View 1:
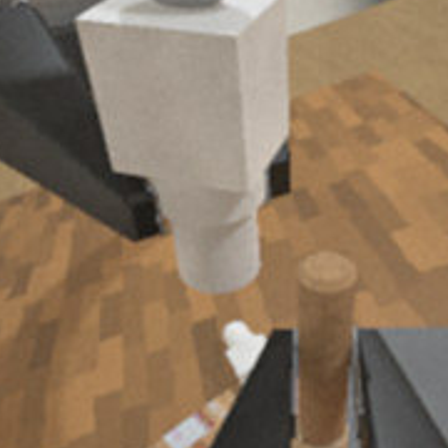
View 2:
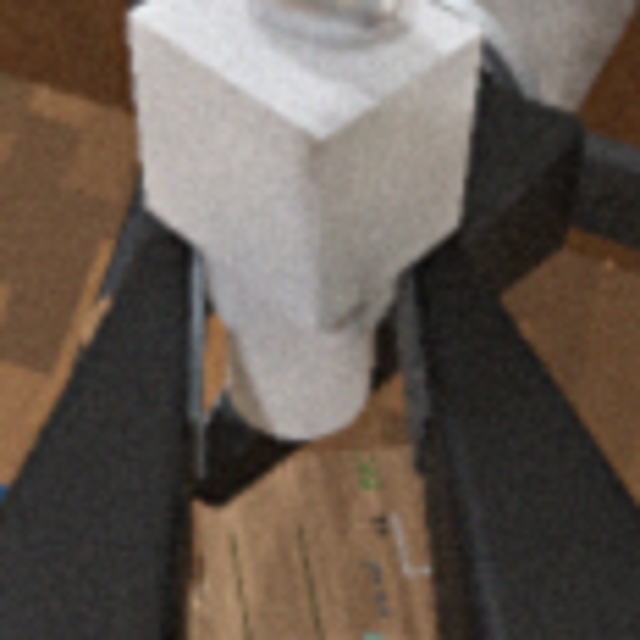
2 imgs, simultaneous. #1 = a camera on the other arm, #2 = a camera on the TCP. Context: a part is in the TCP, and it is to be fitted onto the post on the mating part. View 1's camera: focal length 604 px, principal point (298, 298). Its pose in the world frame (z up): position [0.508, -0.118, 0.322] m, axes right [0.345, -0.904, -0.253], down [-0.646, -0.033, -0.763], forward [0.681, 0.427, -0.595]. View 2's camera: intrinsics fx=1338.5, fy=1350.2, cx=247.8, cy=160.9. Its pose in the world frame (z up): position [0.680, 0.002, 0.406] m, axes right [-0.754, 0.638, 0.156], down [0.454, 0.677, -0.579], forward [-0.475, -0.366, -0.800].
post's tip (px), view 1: (327, 265)
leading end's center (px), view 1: (219, 267)
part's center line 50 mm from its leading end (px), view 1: (192, 55)
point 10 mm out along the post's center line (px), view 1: (328, 232)
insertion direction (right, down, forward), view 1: [0.01, 0.73, 0.69]
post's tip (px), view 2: (132, 319)
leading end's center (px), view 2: (298, 381)
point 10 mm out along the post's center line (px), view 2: (127, 270)
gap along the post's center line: 0.6 mm
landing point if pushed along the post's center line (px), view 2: (298, 384)
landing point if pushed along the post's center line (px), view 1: (220, 269)
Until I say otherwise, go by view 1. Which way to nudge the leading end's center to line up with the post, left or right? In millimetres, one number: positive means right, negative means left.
25.5
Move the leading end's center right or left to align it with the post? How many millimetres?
right, 25.5 mm
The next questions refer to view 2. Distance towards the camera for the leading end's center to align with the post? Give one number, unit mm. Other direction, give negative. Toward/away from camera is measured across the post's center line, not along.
-12.8
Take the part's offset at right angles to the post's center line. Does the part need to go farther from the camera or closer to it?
Farther from the camera, by 12.8 mm.
